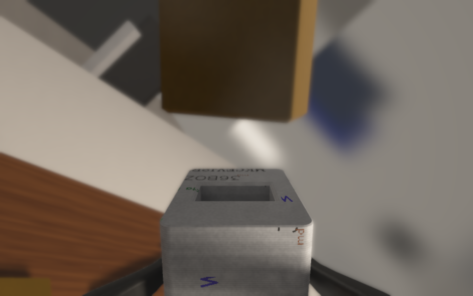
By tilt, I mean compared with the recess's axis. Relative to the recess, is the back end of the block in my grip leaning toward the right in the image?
Yes
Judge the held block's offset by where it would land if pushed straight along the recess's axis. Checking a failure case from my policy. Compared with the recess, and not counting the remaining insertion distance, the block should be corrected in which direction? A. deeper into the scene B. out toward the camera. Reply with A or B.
A
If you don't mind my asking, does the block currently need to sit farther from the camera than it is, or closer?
farther
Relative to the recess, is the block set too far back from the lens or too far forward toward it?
Too far forward toward the lens, 34.1 mm.
